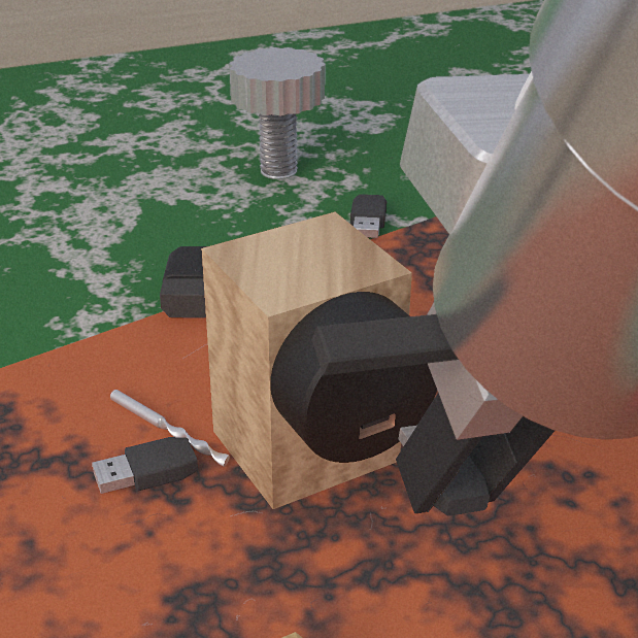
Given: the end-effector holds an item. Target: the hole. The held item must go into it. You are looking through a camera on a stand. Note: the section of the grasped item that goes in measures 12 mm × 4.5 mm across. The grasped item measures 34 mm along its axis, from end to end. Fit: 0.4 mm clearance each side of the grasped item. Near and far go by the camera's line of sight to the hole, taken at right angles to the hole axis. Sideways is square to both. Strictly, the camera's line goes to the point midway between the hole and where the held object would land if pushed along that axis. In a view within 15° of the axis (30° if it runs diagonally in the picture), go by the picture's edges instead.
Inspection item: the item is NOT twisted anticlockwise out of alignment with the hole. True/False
True
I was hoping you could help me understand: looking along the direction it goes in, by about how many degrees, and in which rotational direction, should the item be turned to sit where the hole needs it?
6.2° counterclockwise
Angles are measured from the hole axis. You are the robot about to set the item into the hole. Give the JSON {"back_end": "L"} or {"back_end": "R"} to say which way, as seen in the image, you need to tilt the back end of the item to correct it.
{"back_end": "R"}
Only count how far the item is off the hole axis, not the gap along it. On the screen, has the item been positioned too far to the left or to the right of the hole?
It has been positioned too far to the right.
